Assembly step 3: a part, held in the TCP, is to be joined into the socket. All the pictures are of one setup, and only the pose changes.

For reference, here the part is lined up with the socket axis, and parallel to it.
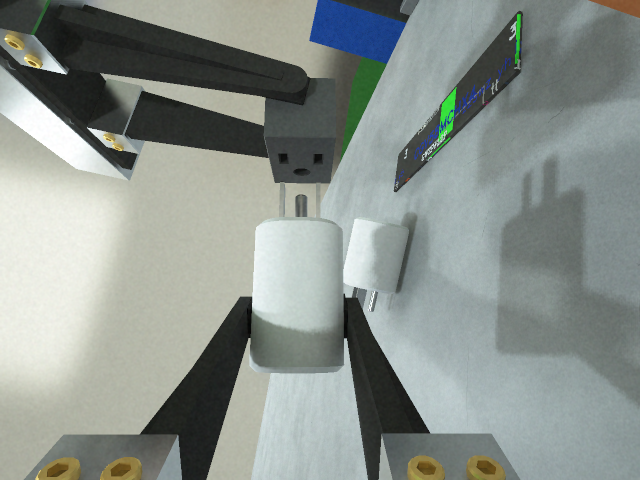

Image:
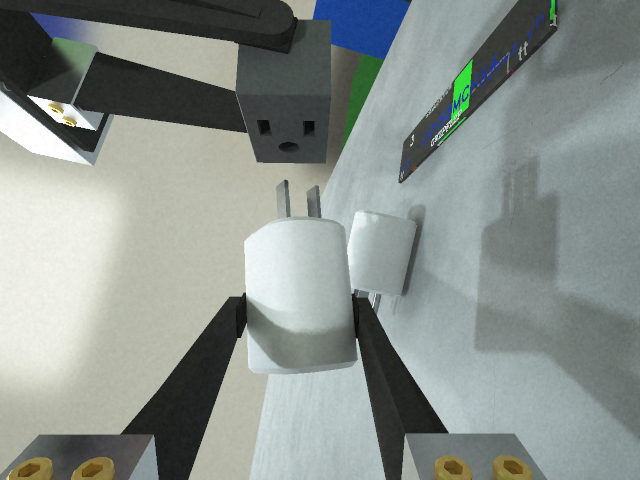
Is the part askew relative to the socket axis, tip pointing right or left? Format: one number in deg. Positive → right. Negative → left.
-4.7
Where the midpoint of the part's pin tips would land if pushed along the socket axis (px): [291, 179]
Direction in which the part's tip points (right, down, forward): [-0.08, -0.97, 0.24]
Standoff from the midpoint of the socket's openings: 4.6 mm

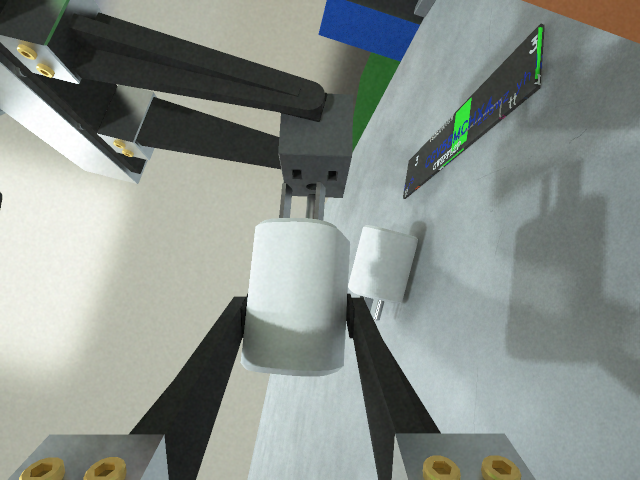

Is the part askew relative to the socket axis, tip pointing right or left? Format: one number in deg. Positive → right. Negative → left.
+1.9
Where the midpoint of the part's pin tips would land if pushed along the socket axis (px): [309, 180]
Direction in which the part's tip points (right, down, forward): [0.07, -0.97, 0.22]
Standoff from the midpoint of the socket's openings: 3.6 mm

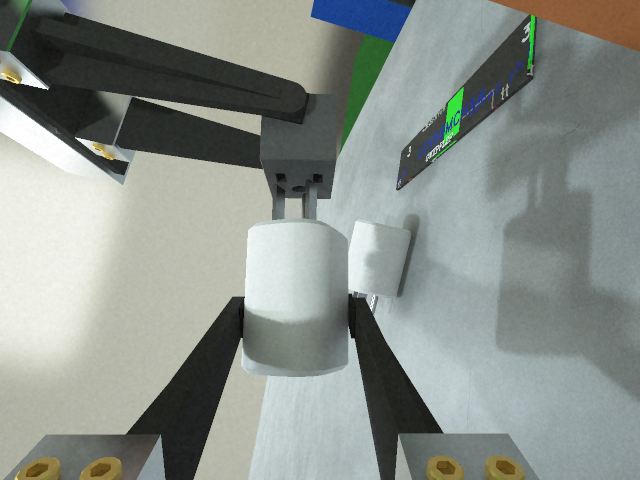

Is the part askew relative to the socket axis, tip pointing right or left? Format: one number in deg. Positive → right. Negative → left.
0.0
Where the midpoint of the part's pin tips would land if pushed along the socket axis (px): [301, 186]
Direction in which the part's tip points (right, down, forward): [0.01, -0.98, 0.20]
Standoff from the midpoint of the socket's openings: 0.9 mm

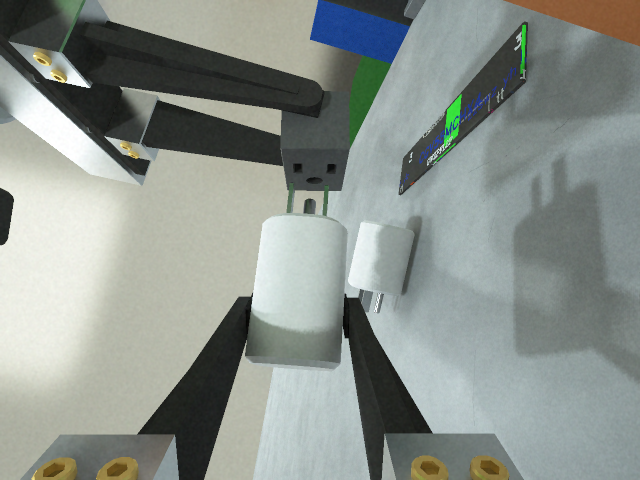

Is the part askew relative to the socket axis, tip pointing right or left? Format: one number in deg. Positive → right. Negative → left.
+4.1
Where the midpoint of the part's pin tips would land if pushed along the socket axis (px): [310, 173]
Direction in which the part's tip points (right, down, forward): [0.07, -0.94, 0.34]
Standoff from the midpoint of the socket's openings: 8.6 mm

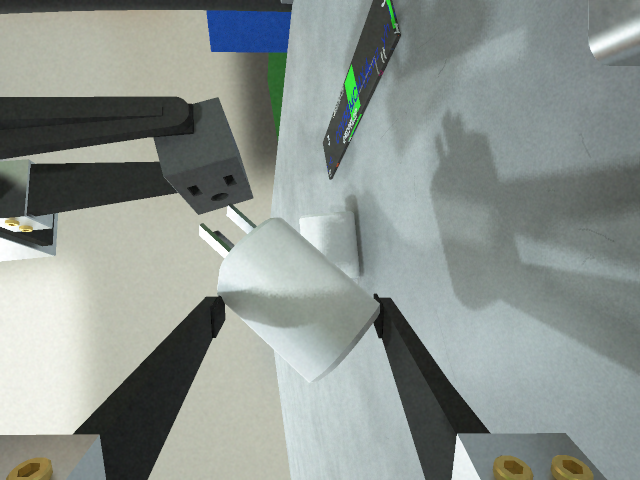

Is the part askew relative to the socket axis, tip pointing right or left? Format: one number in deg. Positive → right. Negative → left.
-29.5
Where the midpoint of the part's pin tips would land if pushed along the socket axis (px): [205, 194]
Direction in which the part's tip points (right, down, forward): [-0.75, -0.65, 0.13]
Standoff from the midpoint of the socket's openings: 12.7 mm

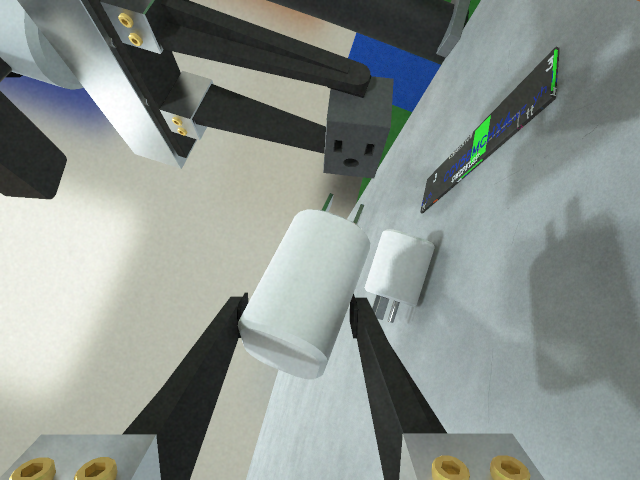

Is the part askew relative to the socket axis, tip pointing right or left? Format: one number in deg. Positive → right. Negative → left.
+14.6
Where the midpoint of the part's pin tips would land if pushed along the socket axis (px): [349, 160]
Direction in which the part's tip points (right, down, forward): [0.35, -0.77, 0.53]
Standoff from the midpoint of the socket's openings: 23.7 mm

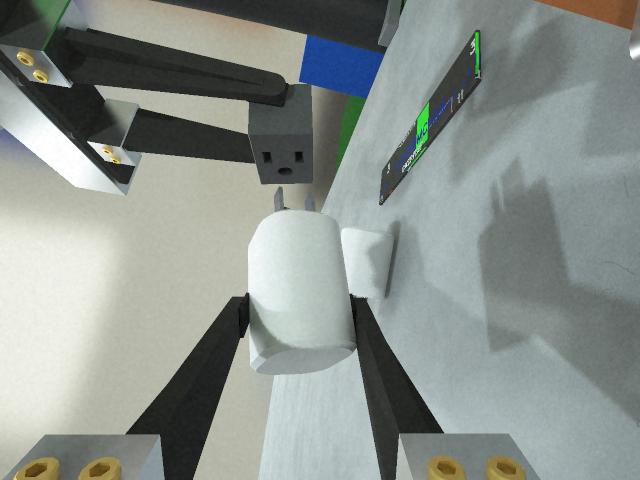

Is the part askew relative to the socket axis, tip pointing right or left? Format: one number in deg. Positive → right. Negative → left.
-3.4
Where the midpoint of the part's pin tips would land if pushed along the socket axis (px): [289, 164]
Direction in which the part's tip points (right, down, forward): [-0.11, -0.87, 0.48]
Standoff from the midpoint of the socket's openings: 17.0 mm
